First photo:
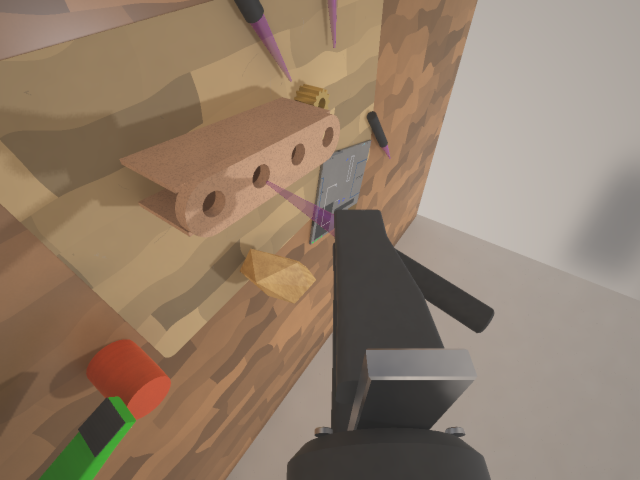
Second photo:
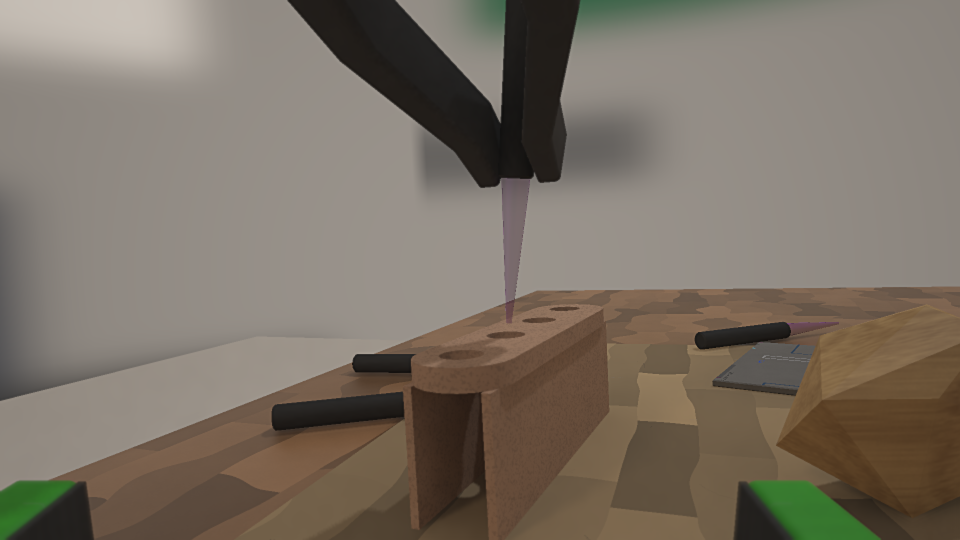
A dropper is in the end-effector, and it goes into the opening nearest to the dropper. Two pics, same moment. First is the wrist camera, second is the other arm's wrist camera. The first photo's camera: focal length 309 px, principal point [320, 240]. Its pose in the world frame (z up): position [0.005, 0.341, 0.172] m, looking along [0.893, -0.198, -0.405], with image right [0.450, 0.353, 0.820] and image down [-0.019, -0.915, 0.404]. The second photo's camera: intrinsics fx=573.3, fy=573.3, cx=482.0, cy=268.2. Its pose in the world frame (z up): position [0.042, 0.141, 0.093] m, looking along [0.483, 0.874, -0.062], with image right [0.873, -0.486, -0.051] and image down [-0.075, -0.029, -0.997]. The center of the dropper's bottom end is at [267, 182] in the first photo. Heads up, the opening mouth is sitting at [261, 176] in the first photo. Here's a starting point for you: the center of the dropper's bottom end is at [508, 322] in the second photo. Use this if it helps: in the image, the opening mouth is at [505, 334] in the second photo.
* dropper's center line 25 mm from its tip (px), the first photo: [299, 202]
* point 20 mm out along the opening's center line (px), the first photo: [287, 187]
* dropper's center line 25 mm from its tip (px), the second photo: [512, 257]
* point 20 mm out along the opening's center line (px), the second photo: [503, 282]
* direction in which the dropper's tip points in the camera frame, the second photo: [-0.04, 0.99, 0.17]
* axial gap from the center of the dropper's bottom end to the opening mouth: 4.8 mm
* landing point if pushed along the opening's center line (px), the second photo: [509, 335]
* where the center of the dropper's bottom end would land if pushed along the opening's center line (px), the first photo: [261, 179]

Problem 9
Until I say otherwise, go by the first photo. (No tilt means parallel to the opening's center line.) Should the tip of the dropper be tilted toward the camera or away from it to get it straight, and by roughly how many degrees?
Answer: Away from the camera, 2°

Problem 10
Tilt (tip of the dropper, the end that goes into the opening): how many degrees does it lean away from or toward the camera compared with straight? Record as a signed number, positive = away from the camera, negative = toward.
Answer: -2°
